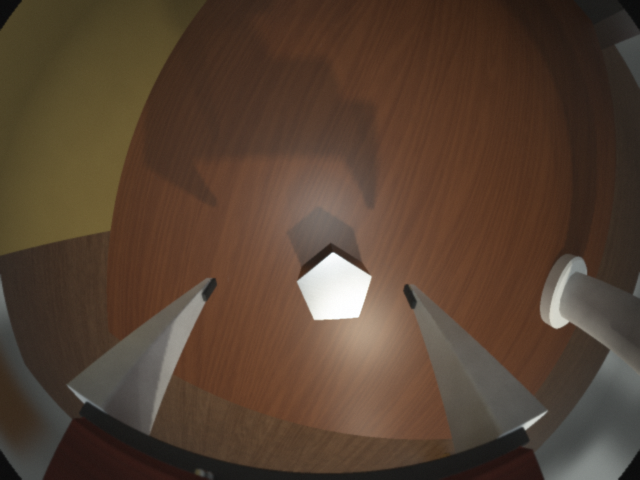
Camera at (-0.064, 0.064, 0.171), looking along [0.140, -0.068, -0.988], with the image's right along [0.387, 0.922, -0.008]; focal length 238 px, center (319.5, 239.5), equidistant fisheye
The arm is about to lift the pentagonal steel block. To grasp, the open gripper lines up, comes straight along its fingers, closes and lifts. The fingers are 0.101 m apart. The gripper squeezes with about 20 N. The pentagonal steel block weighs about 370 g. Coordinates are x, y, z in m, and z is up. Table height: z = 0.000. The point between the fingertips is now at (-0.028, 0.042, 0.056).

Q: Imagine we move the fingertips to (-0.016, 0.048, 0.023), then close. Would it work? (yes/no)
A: yes

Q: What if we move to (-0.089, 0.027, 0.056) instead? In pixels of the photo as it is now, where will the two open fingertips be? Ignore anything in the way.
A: (157, 191) and (335, 187)

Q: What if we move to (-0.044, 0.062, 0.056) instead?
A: (234, 240) and (428, 245)
